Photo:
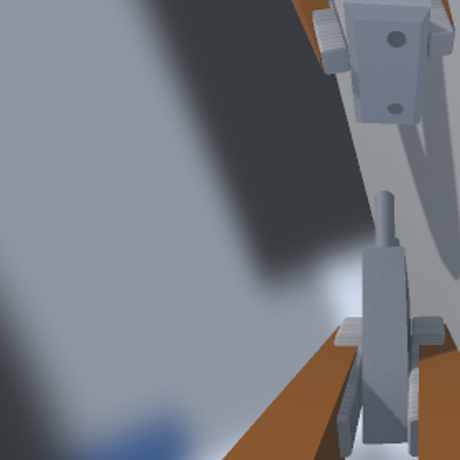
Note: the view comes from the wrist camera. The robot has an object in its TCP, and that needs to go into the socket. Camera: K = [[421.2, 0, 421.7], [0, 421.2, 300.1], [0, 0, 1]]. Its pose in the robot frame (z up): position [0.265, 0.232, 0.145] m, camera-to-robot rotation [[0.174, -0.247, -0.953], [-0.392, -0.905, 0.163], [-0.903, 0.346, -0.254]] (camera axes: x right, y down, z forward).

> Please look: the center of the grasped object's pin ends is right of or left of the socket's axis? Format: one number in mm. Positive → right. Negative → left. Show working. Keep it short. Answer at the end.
Tip at [388, 218], socket at [396, 78]
Gap along the axis ≈ 43.1 mm
Pushed straight in, it lands at [388, 83]
Its miss has a component of 7.8 px left
Scale that way ≈ 3.57 px/mm
Offset = 7.8 / 3.57 = 2.2 mm
Answer: -2.2
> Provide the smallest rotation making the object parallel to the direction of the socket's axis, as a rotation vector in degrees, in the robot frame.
[-1, 1, 1]
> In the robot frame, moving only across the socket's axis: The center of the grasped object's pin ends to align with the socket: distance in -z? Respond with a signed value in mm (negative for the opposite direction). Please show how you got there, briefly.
Move right ≈ 2.2 mm, along [0.11, -0.38, -0.92]
Move away from the camera ≈ -2.0 mm, along [-0.99, -0.11, -0.07]
z: 2.2 × -0.92 + -2.0 × -0.07 = -1.9 mm
Answer: 1.9
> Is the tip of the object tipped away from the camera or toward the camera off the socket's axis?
Toward
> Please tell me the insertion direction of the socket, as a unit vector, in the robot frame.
[-0.07, 0.92, -0.38]
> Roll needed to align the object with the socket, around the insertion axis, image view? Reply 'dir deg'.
cw 4
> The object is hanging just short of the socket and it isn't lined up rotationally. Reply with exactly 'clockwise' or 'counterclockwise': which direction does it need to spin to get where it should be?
clockwise
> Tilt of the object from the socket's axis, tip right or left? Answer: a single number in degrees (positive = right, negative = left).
-1
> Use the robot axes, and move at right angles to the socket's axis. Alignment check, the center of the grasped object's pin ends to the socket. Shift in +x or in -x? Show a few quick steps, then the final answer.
Move right ≈ 2.2 mm, along [0.11, -0.38, -0.92]
Move away from the camera ≈ -2.0 mm, along [-0.99, -0.11, -0.07]
x: 2.2 × 0.11 + -2.0 × -0.99 = 2.2 mm
Answer: +x
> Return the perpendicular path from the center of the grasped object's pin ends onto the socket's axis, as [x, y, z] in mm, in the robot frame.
[2.2, -0.6, -1.9]
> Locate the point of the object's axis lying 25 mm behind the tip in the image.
[390, 315]
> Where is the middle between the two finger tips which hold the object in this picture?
[393, 331]
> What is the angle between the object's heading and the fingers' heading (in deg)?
52
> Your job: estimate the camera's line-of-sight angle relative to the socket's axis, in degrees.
44
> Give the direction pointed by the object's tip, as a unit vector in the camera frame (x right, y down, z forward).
[-0.04, -0.96, 0.29]
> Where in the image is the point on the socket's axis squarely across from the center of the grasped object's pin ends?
[397, 214]
